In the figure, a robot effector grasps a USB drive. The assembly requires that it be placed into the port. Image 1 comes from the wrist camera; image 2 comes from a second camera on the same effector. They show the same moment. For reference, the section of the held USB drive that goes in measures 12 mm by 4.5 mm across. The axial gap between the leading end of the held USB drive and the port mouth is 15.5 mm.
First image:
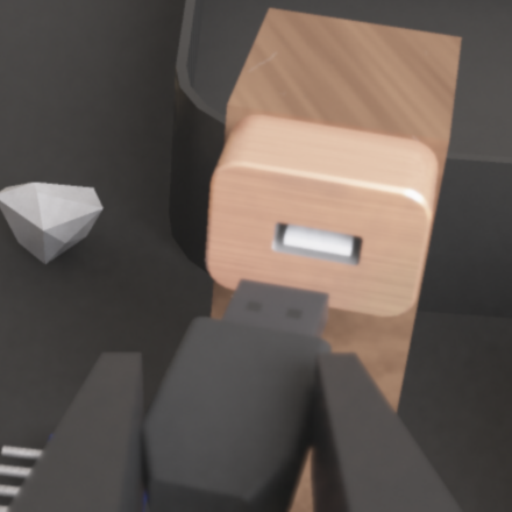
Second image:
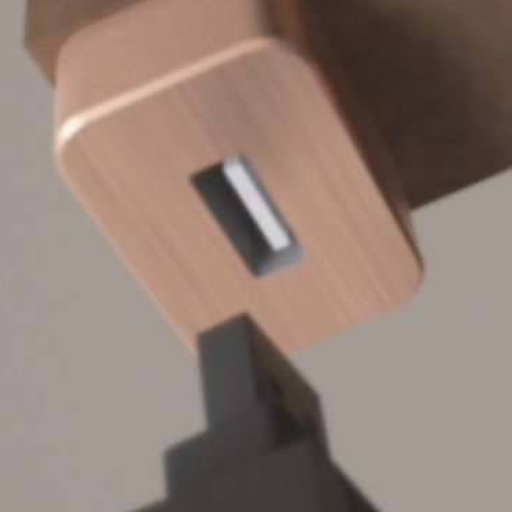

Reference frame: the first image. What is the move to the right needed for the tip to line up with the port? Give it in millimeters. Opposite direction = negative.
2

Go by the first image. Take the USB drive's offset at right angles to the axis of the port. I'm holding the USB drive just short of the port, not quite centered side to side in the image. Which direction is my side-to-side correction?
Rightward.

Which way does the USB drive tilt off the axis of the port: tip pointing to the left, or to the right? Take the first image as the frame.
right

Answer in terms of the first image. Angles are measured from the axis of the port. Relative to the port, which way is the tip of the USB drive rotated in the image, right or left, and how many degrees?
Right, 4.1 degrees

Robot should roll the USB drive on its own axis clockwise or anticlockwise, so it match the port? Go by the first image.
clockwise

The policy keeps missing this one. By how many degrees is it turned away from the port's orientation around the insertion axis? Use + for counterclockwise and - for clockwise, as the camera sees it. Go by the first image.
4.0°

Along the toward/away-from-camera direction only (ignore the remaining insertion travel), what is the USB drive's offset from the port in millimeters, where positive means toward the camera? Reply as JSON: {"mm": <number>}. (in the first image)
{"mm": 1}

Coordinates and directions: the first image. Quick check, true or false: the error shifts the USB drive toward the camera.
True

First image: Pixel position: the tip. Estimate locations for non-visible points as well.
[284, 298]

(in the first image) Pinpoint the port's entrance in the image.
[317, 244]

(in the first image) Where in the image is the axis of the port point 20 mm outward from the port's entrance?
[294, 331]

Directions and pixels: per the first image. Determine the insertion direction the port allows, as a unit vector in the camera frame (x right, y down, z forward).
[0.19, -0.53, 0.82]

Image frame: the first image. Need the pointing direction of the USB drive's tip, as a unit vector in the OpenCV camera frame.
[0.26, -0.52, 0.81]

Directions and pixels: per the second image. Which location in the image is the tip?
[259, 364]

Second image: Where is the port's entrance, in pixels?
[249, 217]

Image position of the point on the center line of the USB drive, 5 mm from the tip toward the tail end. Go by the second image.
[266, 412]

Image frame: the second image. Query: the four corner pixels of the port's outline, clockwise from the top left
[185, 176], [242, 151], [308, 257], [254, 280]

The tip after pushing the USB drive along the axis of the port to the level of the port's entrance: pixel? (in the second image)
[244, 243]

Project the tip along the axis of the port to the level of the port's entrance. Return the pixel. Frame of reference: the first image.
[302, 232]

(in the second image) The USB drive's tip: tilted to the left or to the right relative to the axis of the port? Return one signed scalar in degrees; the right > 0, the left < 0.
-1.3
